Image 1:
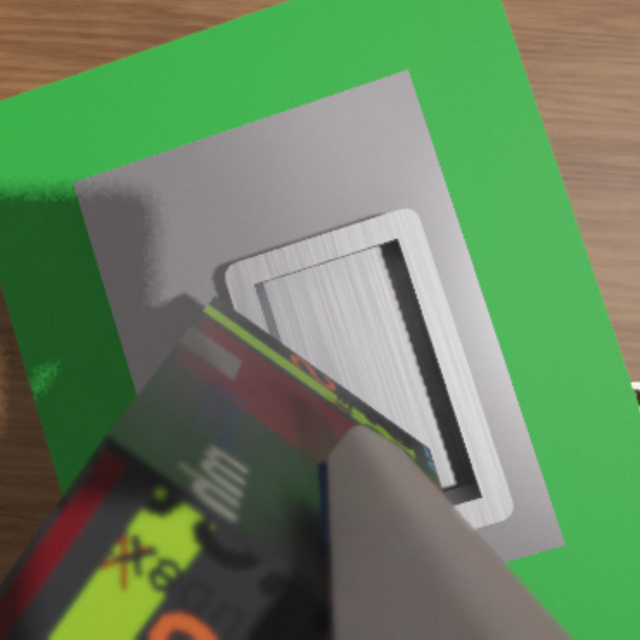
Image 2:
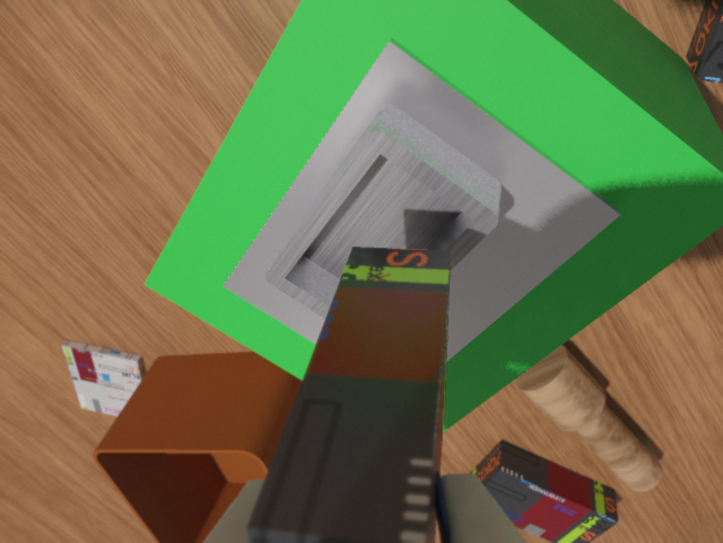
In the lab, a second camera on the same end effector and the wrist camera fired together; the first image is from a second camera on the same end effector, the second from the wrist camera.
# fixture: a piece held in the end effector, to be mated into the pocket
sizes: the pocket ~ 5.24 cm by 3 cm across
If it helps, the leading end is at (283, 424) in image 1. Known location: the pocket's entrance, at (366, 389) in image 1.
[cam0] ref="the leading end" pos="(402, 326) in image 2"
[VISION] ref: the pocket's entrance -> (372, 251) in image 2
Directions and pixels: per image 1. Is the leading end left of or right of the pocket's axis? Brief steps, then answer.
Leading end at (283, 424), pocket at (366, 389)
Gap along the axis ≈ 19.6 mm
Pushed straight in, it lands at (295, 408)
Its miss has a component of 71.1 px left
Scale that way ≈ 5.09 px/mm
Offset = 71.1 / 5.09 = 14.0 mm
Final answer: left

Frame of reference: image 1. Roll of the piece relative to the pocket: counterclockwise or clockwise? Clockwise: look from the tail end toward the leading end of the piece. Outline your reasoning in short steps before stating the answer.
Across its leading end, its midline runs from (181, 351) to (385, 496)
Matched to the pocket, that would run from (243, 306) to (322, 540)
So it's rolled about 36° counterclockwise
Final answer: counterclockwise

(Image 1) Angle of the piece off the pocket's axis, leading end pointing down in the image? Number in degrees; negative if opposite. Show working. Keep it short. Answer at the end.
Leading end at (283, 424)
50 mm back along its center line: (263, 537)
If it were straight, that would be at (237, 487)
The difference has a component of 50.3 px down in the image
At about 8.01 px/mm, that's 50.3 / 8.01 = 6.3 mm
Its tail end leans asin(6.3 / 50) = 7° that way, so its leading end points up in the image
Final answer: -7

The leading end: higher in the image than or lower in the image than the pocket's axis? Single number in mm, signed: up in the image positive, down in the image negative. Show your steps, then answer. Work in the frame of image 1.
Leading end at (283, 424), pocket at (366, 389)
Gap along the axis ≈ 19.6 mm
Pushed straight in, it lands at (295, 408)
Its miss has a component of 20.5 px down in the image
Scale that way ≈ 5.13 px/mm
Offset = 20.5 / 5.13 = 4.0 mm
Final answer: -4.0
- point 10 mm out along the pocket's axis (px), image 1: (364, 395)
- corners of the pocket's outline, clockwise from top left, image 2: (380, 153), (474, 220), (366, 330), (284, 278)
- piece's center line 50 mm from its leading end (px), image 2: (374, 472)
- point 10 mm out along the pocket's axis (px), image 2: (365, 272)
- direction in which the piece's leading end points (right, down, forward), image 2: [0.15, -0.49, 0.86]
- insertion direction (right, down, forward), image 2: [0.21, -0.60, 0.78]
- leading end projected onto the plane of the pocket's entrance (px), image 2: (413, 280)
